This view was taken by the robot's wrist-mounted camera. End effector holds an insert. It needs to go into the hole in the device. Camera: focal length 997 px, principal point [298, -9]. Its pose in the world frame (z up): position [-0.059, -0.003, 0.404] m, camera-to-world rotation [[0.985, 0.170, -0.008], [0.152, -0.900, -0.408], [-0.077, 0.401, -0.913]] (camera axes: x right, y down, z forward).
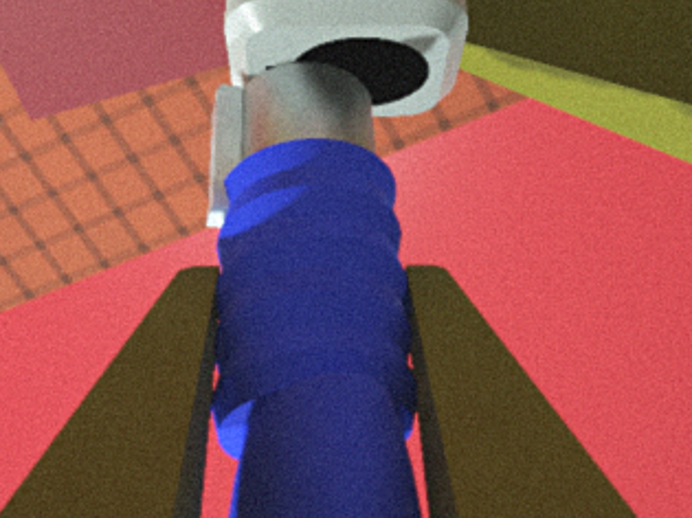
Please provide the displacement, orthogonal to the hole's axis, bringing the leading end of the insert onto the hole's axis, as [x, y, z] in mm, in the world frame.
[6.0, 4.8, 1.8]

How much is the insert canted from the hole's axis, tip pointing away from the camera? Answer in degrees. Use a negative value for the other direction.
+9

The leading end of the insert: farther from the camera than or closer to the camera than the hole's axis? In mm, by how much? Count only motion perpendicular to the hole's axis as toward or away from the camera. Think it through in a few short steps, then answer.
Tip at [303, 103], hole at [359, 74]
Gap along the axis ≈ 1.4 mm
Pushed straight in, it lands at [303, 93]
Its miss has a component of 17.5 px farther from the camera
Scale that way ≈ 4.15 px/mm
Offset = 17.5 / 4.15 = 4.2 mm
Answer: farther, 4.2 mm

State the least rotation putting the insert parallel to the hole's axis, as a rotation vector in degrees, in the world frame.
[9, 0, -1]

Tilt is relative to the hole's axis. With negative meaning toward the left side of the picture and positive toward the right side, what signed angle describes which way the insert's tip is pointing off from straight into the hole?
-2°

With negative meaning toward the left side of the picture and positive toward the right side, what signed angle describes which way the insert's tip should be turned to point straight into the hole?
+2°

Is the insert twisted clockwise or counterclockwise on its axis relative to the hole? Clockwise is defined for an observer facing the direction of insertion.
clockwise

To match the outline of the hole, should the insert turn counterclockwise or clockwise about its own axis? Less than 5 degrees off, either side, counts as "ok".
counterclockwise
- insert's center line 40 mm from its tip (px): [315, 447]
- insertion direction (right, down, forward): [0.00, -0.82, 0.57]
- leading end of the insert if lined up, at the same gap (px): [359, 84]
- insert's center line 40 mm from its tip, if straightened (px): [306, 466]
